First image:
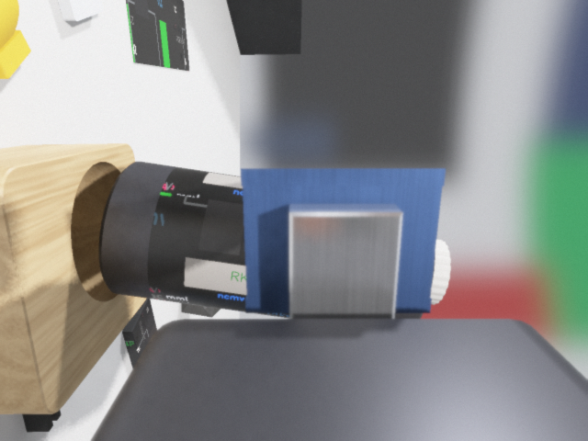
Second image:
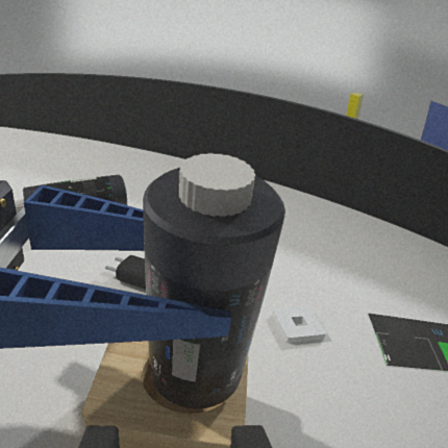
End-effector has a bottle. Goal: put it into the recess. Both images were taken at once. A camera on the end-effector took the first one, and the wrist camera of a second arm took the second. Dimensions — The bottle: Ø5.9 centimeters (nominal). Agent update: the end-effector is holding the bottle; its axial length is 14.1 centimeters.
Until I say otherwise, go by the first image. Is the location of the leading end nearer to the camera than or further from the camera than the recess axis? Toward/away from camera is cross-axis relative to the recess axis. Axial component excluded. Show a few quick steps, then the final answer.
The first image: leading end at [127, 226], recess at [108, 231]
The second image: leading end at [195, 369], recess at [188, 376]
Let g be the gap along the axis, d the offset away from the first image's camera, and s the offset downward in the first image
s ≈ -2.0 mm
In the first image it looks 7.5 mm out along the axis: 0.91 g + 0.42 d = 7.5
In the second image it looks 4.3 mm across the axis (right is positive): 0.95 d - 0.32 s = 4.3
Solving: g = 6.5 mm, d = 3.9 mm
Answer: Further
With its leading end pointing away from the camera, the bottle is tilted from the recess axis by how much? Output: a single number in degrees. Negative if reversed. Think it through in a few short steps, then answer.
If it were straight, the bottle would be seen about 68° from end-on
It's seen about 70° from end-on
Its rear end leans 70 - 68 = 2° further from the camera, so its leading end points nearer to the camera
Answer: -2
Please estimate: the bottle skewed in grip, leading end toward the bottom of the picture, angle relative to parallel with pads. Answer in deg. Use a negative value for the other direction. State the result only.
-9
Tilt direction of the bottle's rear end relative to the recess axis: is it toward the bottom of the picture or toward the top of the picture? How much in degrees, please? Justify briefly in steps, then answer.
Leading end at [127, 226]
50 mm back along its center line: [239, 243]
If it were straight, that would be at [240, 225]
The difference has a component of 18.0 px toward the bottom of the picture
At about 2.24 px/mm, that's 18.0 / 2.24 = 8.0 mm
Its rear end leans asin(8.0 / 50) = 9° that way, so its leading end points toward the top of the picture
Answer: 9 degrees down
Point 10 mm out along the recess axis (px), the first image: [131, 231]
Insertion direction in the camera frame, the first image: [-1.00, 0.01, 0.00]
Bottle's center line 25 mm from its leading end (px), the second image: [198, 346]
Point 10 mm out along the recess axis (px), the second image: [189, 365]
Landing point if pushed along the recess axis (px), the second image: [194, 376]
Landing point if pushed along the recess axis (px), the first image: [112, 226]
